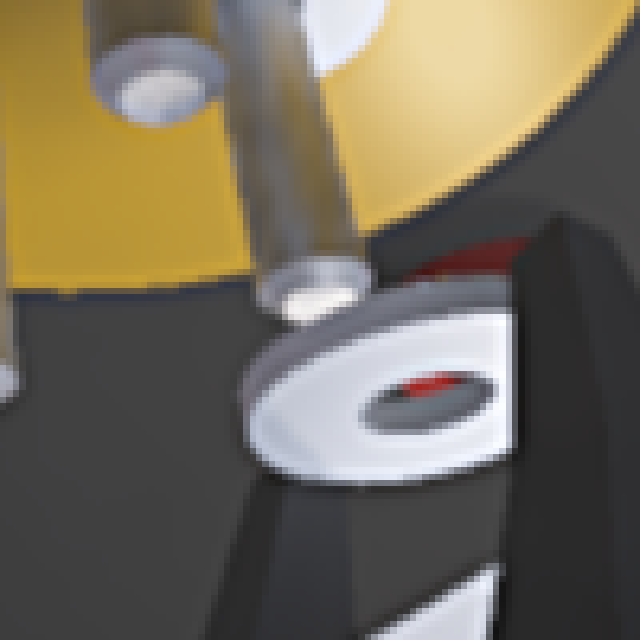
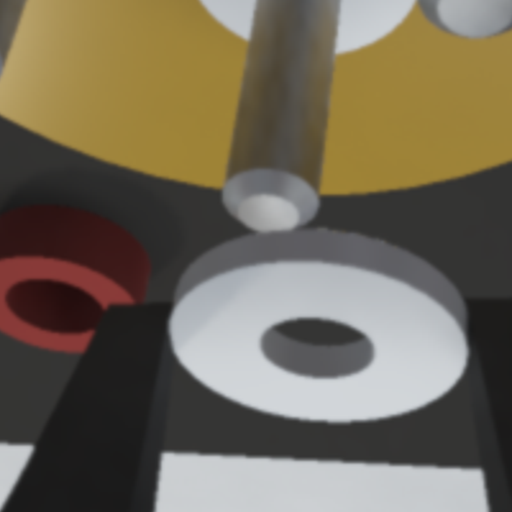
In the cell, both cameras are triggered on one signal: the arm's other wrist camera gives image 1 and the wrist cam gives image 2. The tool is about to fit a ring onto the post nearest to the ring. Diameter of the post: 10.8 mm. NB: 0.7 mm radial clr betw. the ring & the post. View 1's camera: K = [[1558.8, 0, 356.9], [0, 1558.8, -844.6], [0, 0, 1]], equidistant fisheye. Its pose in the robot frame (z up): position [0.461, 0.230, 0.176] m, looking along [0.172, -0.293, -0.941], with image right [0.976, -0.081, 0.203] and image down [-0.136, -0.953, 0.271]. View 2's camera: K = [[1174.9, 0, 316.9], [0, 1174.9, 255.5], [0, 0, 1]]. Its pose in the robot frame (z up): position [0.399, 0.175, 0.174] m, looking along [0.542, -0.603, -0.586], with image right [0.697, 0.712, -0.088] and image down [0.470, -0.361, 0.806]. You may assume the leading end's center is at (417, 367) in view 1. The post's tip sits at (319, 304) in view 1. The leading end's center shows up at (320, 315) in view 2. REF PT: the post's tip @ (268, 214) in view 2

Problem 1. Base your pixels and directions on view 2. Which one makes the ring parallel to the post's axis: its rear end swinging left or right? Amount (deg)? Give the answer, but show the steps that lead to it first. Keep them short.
Leading end at (320, 315)
10 mm back along its center line: (312, 397)
If it were straight, that would be at (312, 397)
The difference has a component of 0.0 px right
At about 9.78 px/mm, that's 0.0 / 9.78 = 0.0 mm
Its rear end leans asin(0.0 / 10) = 0° that way
Answer: 0°
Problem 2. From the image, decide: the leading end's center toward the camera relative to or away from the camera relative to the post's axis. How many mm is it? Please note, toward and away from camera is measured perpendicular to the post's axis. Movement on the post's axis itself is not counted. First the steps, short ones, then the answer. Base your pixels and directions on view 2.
View 2: leading end at (320, 315), post at (268, 214)
View 1: leading end at (417, 367), post at (319, 304)
Let g be the gap along the axis, d the offset away from view 2's camera, and s the offset to the right in view 2
s ≈ 7.0 mm
In view 2 it looks 9.9 mm out along the axis: 0.79 g + 0.61 d - 0.02 s = 9.9
In view 1 it looks 7.0 mm across the axis (right is positive): 0.64 d + 0.77 s = 7.0
Solving: g = 10.8 mm, d = 2.5 mm
Answer: away, 2.5 mm
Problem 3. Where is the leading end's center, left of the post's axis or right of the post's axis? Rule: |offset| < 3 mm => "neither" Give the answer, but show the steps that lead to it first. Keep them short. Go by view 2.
Leading end at (320, 315), post at (268, 214)
Gap along the axis ≈ 10.8 mm
Pushed straight on, it lands at (329, 235)
Its miss has a component of 62.8 px right
Scale that way ≈ 8.95 px/mm
Offset = 62.8 / 8.95 = 7.0 mm
Answer: right
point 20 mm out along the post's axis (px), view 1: (363, 479)
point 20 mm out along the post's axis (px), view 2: (246, 370)
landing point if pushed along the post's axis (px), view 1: (390, 275)
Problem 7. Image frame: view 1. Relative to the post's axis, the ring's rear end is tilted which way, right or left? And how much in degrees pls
0°
